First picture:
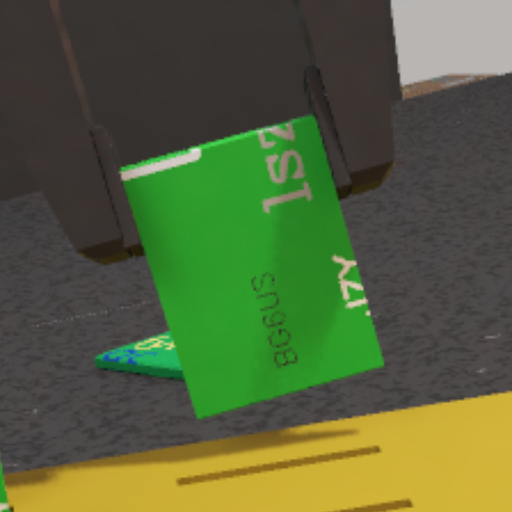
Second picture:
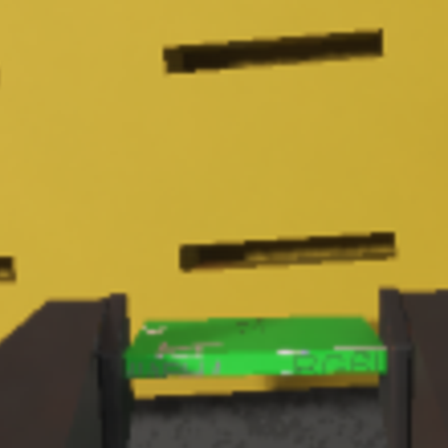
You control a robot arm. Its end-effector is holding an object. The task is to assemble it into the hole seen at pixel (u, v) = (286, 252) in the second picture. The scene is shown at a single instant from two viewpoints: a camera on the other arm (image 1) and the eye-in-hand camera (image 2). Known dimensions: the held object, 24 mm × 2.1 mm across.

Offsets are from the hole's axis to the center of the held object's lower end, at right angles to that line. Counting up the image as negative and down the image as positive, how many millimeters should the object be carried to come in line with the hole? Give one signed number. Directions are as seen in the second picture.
-7.8 mm
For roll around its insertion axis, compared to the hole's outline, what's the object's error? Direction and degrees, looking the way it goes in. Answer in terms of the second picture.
Clockwise 2.8°
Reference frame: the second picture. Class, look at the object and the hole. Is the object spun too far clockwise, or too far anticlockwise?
clockwise
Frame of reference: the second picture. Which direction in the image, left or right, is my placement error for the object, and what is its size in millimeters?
Left, 2.8 mm
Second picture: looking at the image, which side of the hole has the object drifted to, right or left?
left
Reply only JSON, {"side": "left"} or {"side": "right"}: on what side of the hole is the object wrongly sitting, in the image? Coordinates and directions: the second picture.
{"side": "left"}
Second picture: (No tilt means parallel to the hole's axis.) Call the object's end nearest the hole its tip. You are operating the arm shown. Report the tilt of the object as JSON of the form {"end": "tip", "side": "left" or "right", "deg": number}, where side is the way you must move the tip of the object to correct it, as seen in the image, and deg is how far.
{"end": "tip", "side": "right", "deg": 7.9}
